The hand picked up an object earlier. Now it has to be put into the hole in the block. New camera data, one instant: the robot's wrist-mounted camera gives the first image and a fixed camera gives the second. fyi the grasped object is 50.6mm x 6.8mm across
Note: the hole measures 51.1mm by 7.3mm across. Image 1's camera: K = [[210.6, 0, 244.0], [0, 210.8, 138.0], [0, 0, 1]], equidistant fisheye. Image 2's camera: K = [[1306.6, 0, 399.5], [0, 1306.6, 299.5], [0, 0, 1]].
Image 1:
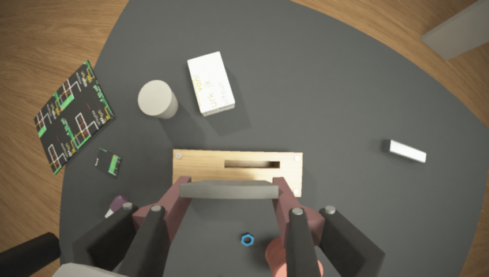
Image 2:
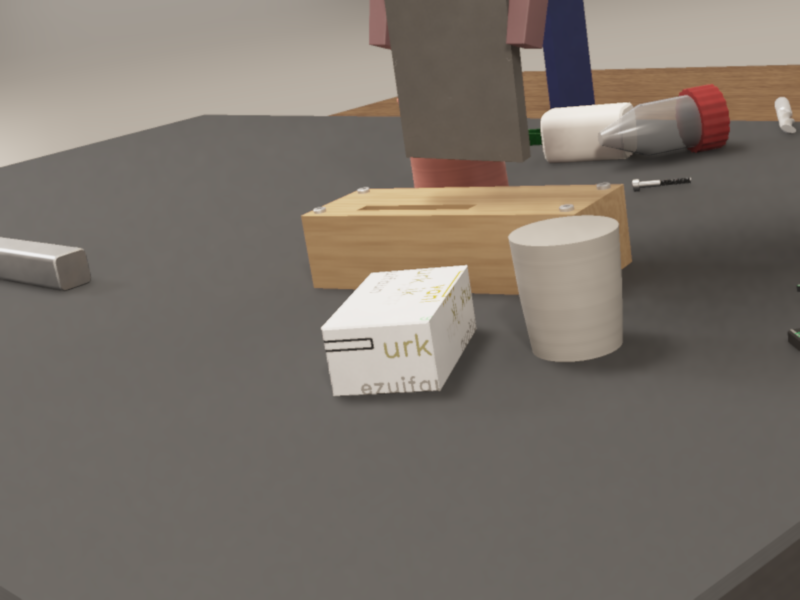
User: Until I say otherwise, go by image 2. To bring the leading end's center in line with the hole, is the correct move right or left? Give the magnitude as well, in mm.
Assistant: 22 mm left

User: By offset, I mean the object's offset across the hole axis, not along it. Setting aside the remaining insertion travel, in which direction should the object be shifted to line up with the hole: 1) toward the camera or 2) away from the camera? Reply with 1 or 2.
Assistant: 1

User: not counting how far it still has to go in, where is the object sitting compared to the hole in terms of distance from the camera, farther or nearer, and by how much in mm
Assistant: farther, 4 mm

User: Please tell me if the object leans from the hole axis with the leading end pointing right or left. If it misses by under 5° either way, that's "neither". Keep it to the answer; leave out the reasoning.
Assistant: neither

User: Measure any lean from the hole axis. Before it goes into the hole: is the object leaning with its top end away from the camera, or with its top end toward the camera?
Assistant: toward

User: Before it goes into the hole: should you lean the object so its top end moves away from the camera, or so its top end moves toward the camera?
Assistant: away

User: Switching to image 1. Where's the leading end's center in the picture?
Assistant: (234, 184)

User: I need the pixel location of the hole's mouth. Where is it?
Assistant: (252, 164)

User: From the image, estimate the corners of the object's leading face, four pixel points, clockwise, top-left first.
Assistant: (204, 179), (265, 180), (265, 188), (204, 187)

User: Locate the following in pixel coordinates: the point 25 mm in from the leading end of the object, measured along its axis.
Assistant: (233, 186)

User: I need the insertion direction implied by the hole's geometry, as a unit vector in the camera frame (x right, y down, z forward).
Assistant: [-0.07, 0.07, 0.99]

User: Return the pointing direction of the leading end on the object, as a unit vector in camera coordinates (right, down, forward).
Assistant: [0.00, 0.16, 0.99]

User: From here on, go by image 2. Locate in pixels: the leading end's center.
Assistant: (467, 157)

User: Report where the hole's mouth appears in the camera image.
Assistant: (415, 207)

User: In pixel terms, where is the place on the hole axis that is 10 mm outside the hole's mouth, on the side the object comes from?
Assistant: (411, 182)

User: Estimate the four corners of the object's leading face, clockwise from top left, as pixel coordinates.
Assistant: (406, 157), (414, 152), (530, 156), (522, 162)

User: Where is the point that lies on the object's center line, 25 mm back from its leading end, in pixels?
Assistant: (459, 93)

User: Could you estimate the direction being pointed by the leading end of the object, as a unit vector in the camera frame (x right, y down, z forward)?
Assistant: [0.14, 0.91, 0.39]

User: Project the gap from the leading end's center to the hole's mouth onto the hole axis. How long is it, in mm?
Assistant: 15 mm

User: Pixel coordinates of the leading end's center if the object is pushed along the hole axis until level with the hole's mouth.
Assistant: (472, 196)

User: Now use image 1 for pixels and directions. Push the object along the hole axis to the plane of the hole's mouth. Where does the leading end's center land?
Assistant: (234, 181)

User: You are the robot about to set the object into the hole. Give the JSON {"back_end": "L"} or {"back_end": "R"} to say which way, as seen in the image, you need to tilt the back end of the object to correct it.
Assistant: {"back_end": "R"}

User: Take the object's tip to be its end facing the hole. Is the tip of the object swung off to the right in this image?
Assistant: Yes.
